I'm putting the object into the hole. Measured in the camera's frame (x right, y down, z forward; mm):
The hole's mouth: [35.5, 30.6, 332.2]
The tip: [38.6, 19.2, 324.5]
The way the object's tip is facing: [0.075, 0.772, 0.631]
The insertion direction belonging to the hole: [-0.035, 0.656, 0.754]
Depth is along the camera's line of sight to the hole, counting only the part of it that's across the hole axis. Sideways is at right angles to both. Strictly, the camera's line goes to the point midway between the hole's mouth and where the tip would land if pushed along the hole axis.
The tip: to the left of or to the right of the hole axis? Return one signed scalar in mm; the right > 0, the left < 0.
1.7
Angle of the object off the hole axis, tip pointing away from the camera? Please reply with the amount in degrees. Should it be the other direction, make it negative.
-8
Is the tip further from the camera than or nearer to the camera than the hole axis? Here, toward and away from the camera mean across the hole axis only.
further
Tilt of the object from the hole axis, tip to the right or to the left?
right
